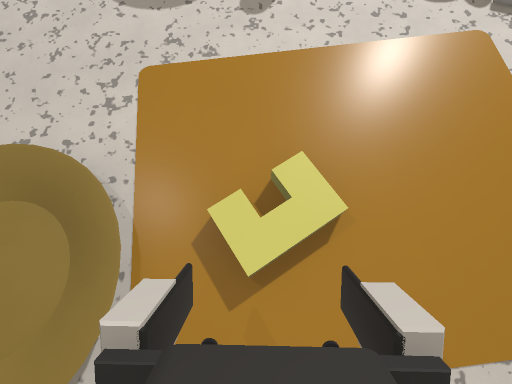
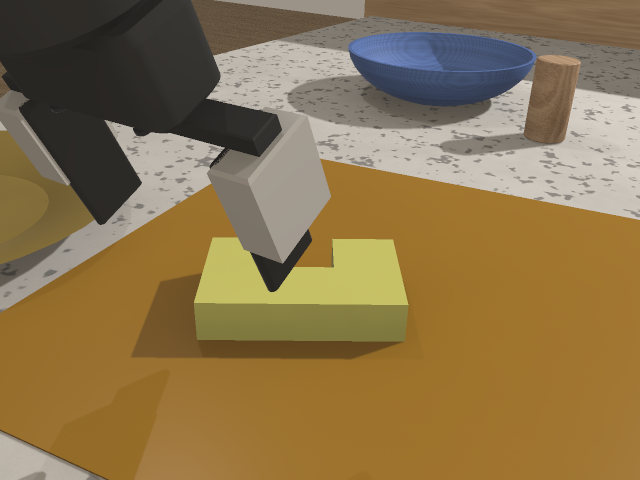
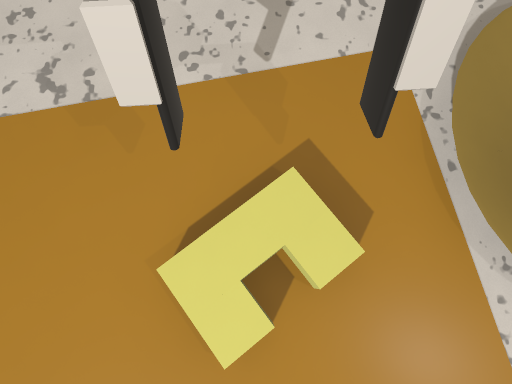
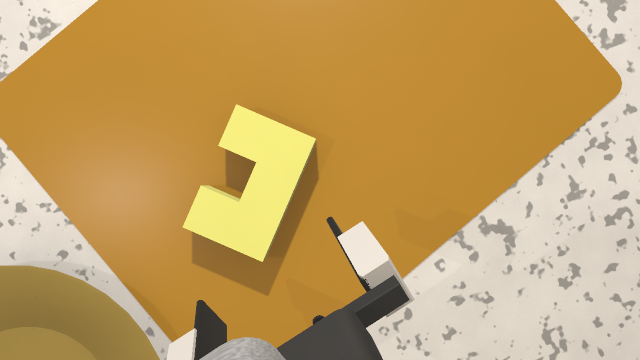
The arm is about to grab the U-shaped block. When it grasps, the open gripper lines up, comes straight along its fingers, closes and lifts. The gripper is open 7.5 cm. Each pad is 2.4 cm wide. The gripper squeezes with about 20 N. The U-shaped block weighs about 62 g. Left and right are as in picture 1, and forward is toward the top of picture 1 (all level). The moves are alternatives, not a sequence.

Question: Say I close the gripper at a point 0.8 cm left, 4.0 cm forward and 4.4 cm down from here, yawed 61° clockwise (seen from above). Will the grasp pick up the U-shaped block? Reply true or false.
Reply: true

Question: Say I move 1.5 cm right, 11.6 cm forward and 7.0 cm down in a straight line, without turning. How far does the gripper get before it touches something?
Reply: About 6.4 cm

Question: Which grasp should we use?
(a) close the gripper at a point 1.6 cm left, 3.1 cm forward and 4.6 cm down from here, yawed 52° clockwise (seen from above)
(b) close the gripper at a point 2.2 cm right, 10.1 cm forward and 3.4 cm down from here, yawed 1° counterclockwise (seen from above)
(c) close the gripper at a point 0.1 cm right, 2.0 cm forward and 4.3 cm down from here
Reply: (a)

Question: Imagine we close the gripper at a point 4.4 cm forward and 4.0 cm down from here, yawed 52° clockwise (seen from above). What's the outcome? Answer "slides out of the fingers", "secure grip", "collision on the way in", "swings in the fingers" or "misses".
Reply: secure grip

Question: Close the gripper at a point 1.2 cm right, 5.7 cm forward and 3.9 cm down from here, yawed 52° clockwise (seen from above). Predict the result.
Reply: It's held firmly, and lifts cleanly.

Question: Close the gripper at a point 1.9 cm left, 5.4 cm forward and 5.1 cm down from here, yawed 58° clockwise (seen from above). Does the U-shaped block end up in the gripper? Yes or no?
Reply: No

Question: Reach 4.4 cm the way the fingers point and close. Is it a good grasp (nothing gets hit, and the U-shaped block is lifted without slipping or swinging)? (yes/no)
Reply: no

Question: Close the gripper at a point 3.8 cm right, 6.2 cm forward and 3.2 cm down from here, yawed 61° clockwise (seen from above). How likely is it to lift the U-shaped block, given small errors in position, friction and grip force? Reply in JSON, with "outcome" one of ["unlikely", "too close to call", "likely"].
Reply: {"outcome": "too close to call"}

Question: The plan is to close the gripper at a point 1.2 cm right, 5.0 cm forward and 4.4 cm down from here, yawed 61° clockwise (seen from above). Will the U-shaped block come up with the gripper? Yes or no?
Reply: Yes

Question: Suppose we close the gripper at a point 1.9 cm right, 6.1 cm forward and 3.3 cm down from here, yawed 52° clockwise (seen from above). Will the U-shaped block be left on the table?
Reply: Yes

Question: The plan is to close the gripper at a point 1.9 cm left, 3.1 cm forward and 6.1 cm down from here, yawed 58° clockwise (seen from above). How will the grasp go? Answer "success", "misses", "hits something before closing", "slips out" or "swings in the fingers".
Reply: hits something before closing

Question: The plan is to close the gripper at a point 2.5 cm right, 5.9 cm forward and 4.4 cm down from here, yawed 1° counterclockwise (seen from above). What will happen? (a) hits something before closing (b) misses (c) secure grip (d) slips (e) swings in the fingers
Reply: a
